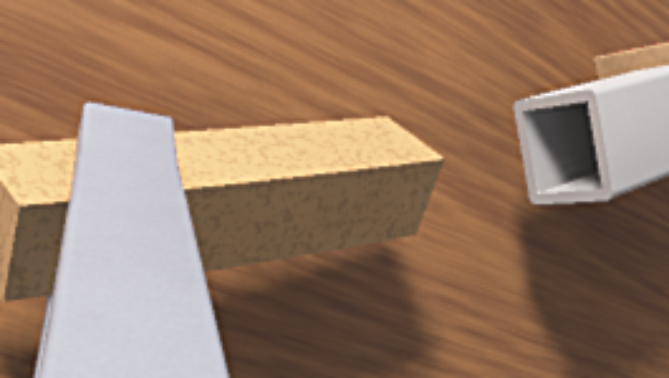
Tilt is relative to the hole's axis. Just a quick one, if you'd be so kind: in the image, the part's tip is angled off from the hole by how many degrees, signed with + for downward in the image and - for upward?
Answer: +5°

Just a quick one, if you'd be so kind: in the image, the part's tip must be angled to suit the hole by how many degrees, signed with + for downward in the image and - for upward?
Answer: -5°

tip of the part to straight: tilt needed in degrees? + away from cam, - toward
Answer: -4°

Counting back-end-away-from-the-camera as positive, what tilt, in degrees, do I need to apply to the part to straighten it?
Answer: 4 degrees

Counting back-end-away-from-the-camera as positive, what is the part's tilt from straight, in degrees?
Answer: -4 degrees

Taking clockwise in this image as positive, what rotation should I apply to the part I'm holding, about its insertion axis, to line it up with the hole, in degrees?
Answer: -34°

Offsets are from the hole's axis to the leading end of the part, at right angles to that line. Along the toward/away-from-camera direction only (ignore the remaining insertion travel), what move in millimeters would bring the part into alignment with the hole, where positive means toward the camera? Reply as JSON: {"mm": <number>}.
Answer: {"mm": 9}

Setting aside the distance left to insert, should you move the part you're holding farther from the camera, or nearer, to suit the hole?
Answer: Nearer

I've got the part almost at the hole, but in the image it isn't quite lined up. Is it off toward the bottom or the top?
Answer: top
